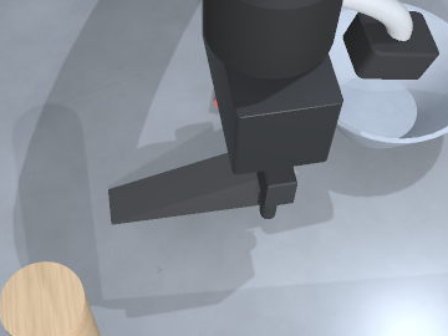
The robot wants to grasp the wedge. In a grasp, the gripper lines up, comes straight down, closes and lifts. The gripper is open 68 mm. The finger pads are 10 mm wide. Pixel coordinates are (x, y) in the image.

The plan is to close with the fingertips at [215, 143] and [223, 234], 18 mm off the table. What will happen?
It's held firmly, and lifts cleanly.
